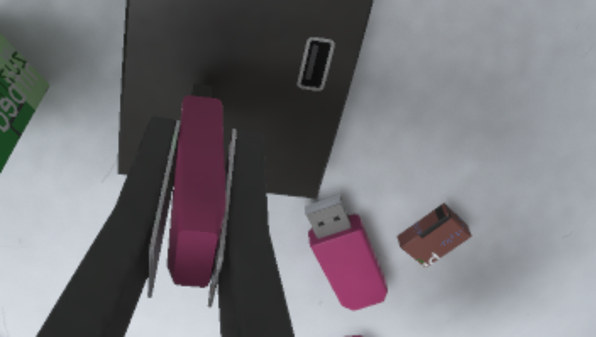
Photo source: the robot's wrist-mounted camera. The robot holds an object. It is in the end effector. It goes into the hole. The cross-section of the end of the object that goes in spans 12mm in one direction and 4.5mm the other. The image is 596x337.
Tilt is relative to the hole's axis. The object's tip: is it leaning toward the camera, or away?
away

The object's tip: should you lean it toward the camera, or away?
toward

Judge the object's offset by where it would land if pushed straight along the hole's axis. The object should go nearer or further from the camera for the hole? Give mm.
Nearer, 7.3 mm.

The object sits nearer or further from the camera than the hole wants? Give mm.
Further, 7.3 mm.

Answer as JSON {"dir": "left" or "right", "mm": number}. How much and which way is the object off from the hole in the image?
{"dir": "left", "mm": 29.1}

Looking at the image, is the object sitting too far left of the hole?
Yes

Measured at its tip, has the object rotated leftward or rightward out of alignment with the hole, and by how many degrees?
Leftward, 3°
